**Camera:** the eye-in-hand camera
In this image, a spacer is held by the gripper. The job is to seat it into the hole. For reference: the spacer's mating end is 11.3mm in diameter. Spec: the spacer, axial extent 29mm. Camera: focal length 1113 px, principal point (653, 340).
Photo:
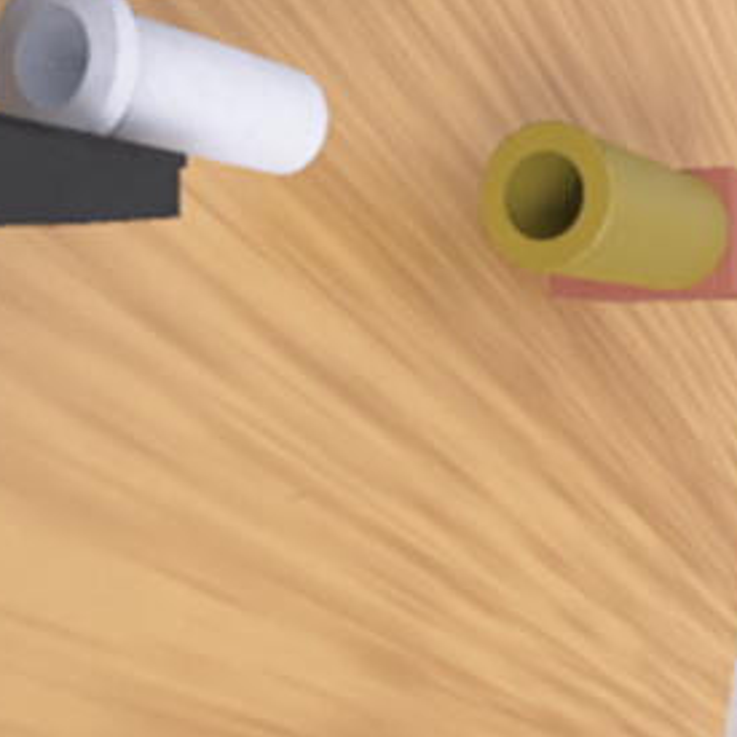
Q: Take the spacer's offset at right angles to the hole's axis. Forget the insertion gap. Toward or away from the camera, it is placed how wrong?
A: Too much toward the camera
